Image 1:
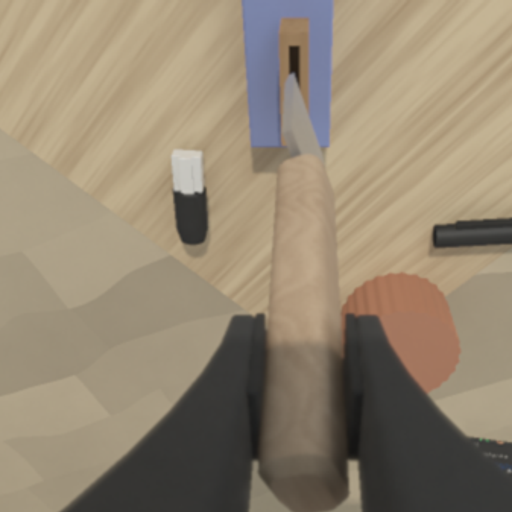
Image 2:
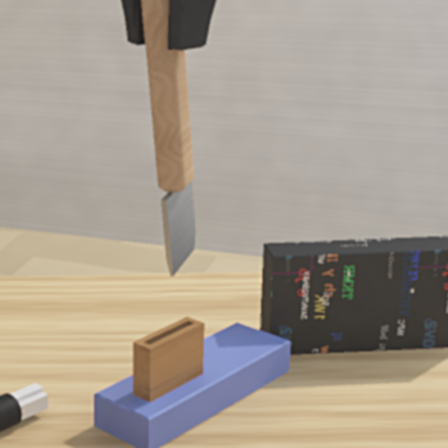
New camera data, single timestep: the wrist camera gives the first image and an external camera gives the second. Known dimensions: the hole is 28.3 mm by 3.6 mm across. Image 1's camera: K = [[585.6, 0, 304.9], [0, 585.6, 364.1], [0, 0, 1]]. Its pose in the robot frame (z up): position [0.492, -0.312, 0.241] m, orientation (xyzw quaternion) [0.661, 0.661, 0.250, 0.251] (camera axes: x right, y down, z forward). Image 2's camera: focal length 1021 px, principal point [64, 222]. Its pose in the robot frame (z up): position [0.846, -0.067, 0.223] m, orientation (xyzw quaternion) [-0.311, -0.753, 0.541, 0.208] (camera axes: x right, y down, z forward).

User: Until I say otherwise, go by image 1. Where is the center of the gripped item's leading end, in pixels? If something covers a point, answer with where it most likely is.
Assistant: [306, 116]

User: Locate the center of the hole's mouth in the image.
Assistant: [294, 93]

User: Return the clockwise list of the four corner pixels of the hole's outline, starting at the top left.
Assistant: [288, 45], [299, 45], [300, 137], [289, 137]

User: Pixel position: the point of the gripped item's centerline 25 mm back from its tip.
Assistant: [306, 163]

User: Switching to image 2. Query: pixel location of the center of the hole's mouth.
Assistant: [169, 332]

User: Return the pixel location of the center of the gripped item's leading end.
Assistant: [182, 262]

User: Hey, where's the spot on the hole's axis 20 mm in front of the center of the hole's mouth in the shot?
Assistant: [169, 287]

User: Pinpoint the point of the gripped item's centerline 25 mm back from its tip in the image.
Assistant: [178, 205]

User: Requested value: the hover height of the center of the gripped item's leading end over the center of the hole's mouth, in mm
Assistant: 30.9

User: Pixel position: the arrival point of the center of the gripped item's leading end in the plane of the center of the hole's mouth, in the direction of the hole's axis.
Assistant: [181, 332]

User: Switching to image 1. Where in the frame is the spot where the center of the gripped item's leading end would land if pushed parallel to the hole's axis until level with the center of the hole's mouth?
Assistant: [306, 83]

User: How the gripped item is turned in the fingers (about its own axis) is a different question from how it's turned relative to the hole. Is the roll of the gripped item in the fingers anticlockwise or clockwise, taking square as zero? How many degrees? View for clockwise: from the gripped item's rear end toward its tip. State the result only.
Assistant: 19° anticlockwise

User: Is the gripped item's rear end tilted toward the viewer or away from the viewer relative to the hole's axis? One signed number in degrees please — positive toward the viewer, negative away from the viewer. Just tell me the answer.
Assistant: -7

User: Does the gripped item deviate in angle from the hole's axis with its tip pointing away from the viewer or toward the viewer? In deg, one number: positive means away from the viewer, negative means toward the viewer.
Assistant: -7

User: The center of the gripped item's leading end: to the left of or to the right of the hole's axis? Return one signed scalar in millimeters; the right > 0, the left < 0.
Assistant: 3.7

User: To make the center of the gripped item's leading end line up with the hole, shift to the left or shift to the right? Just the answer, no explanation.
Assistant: Left

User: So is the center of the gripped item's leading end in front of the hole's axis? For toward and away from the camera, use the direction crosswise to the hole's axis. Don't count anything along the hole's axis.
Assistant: Yes

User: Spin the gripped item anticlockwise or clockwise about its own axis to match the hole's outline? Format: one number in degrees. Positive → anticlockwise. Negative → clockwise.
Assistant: -19

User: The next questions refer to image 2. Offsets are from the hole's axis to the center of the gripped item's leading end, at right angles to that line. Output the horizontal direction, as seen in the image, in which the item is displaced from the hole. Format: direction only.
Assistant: right

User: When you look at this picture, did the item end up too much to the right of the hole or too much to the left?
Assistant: right
